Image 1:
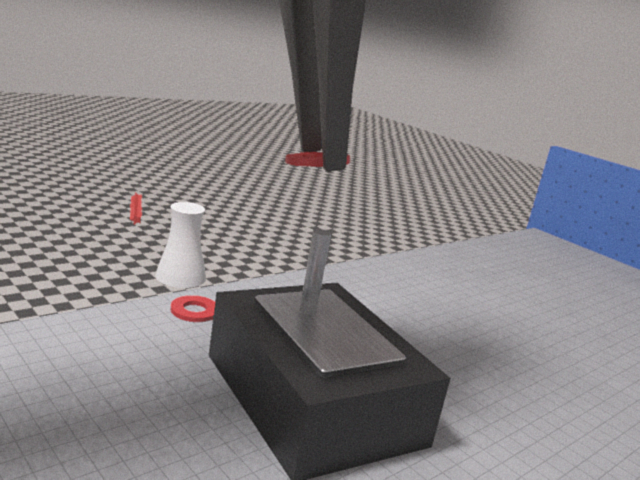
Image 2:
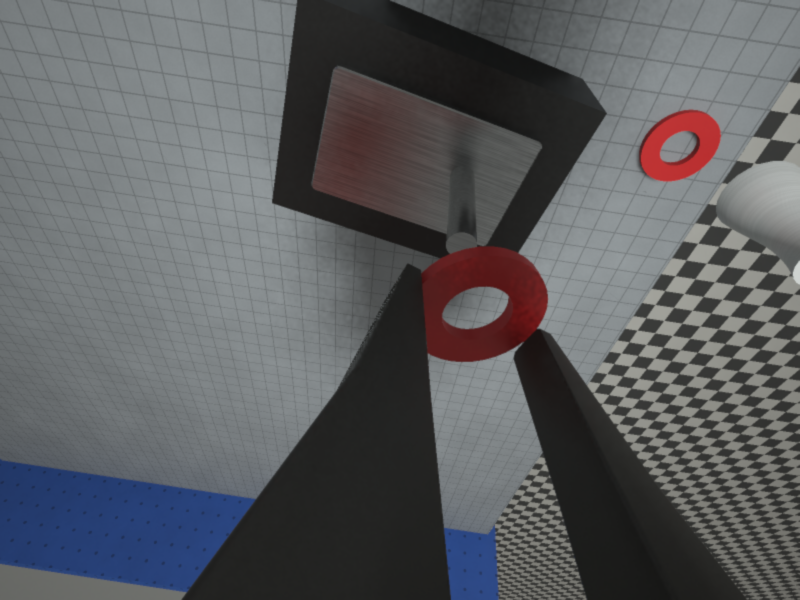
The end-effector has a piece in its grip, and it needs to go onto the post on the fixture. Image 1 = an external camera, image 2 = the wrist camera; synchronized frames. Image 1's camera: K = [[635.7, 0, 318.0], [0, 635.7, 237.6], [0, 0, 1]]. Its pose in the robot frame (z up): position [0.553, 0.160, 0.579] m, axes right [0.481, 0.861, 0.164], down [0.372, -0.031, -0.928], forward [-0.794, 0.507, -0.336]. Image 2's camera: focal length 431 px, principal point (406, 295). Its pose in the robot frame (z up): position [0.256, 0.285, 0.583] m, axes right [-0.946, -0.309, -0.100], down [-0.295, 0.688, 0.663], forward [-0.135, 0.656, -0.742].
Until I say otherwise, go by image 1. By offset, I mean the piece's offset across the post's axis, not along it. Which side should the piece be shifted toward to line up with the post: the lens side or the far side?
the far side
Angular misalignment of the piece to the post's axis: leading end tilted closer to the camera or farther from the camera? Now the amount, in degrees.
Closer, 6.0°
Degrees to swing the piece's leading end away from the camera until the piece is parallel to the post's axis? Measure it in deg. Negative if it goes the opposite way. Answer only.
6.0
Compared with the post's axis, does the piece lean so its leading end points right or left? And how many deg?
Right, 9.7°
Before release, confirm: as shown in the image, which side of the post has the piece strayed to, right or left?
Left
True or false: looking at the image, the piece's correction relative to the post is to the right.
True
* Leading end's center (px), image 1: (318, 162)
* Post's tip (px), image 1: (322, 232)
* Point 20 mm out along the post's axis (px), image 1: (327, 203)
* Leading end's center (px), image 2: (473, 303)
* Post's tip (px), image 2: (461, 245)
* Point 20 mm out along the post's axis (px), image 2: (461, 277)
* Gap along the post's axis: 47 mm
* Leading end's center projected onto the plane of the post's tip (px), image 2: (471, 217)
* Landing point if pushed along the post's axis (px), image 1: (306, 233)
